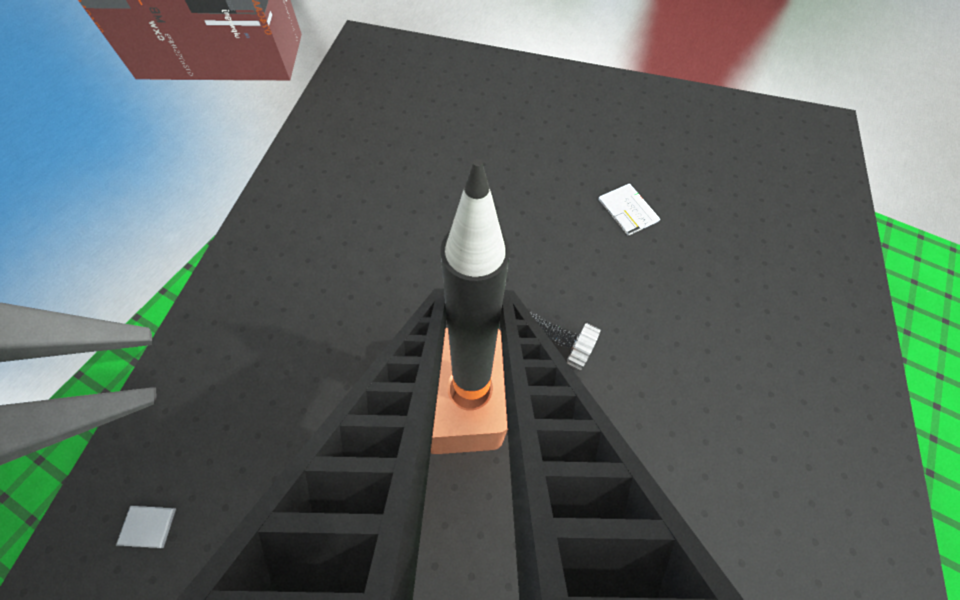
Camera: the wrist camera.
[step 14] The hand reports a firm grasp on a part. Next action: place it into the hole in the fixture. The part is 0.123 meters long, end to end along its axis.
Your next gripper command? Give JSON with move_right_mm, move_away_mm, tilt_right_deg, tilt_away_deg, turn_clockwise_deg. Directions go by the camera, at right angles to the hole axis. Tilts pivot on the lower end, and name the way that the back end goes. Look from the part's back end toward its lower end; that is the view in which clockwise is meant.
{"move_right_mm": -0.6, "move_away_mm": -0.1, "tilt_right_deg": 0, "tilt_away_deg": 0, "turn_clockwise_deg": 0}
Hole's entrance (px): (470, 387)
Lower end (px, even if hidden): (471, 381)
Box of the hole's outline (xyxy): [449, 368, 490, 408]
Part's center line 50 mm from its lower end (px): (472, 333)
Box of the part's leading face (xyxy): [455, 366, 487, 397]
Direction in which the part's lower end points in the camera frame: [-0.02, 0.45, 0.89]
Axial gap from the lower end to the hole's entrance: 9 mm
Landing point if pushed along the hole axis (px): (471, 387)
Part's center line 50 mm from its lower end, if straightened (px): (472, 333)
